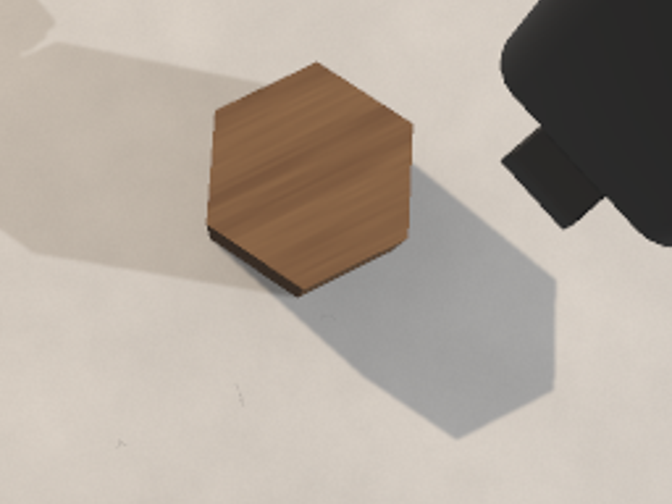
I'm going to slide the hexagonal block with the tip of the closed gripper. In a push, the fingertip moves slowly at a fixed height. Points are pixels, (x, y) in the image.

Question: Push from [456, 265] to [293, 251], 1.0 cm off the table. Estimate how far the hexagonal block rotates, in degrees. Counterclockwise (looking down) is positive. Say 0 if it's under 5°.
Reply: -45
